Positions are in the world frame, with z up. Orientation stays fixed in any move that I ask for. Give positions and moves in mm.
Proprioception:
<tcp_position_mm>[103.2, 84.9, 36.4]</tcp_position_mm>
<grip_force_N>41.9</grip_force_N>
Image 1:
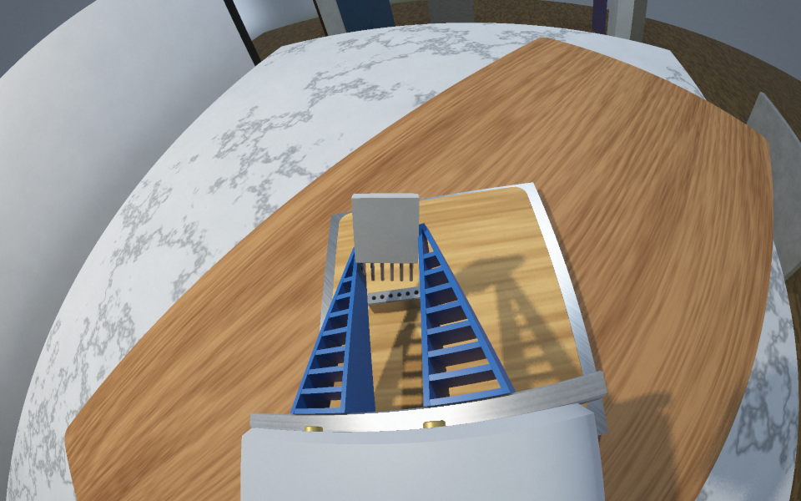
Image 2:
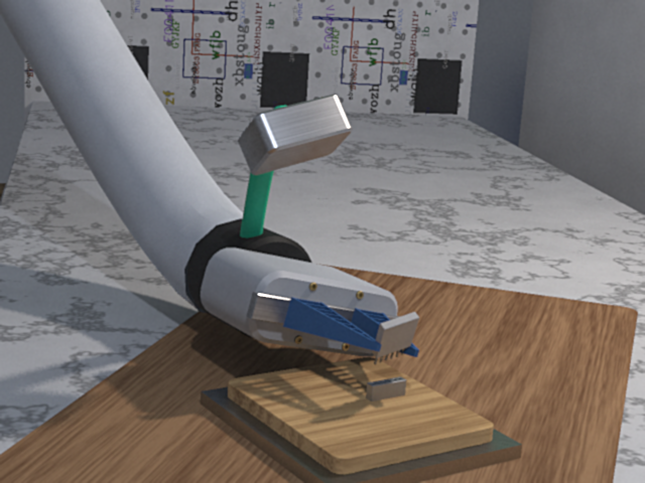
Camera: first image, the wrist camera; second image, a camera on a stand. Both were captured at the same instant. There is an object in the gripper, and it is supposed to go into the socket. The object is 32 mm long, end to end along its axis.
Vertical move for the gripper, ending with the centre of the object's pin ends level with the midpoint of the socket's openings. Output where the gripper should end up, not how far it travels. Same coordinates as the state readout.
[103.2, 84.9, 23.7]
